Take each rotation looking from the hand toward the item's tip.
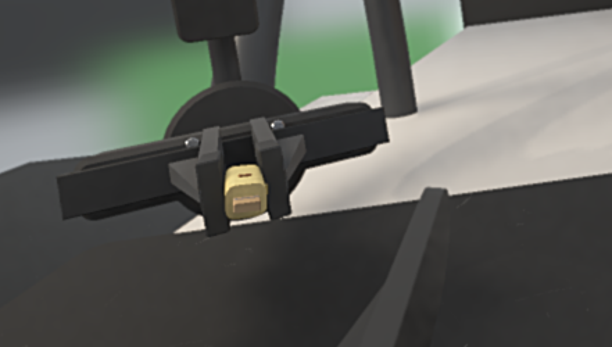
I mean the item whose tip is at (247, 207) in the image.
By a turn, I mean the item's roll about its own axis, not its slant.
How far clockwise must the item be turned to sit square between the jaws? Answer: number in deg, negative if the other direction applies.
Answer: 8.1
